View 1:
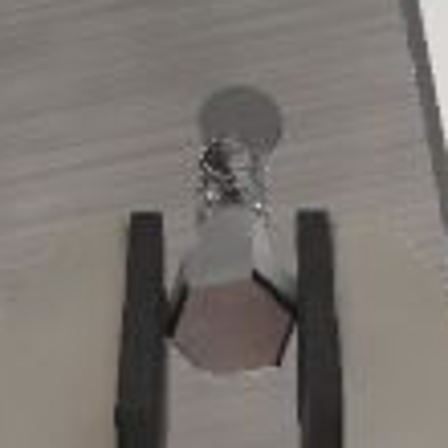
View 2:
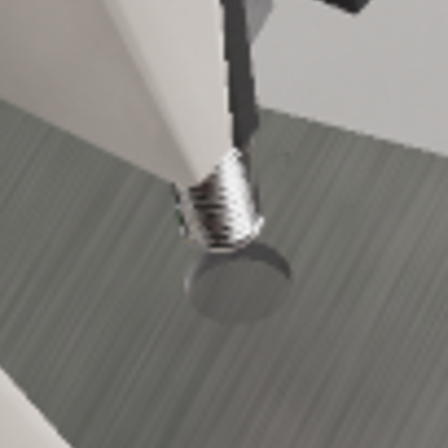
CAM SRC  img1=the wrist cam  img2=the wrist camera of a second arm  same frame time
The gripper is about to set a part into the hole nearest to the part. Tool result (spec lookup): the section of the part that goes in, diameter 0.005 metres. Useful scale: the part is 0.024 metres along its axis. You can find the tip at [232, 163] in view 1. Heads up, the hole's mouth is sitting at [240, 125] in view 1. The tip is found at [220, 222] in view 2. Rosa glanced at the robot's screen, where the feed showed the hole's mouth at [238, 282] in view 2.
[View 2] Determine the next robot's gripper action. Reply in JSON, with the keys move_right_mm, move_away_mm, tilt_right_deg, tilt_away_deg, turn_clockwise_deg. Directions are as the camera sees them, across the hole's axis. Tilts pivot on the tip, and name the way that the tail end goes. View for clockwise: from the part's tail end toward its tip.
{"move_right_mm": 0.5, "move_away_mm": 0.3, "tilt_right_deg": 0, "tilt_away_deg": 0, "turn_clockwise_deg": 0}
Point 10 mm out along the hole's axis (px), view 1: [240, 184]
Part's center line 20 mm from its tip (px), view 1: [232, 298]
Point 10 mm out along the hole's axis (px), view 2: [224, 188]
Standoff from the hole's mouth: 7.0 mm
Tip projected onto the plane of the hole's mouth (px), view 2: [230, 286]
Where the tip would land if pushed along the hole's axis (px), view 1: [232, 122]
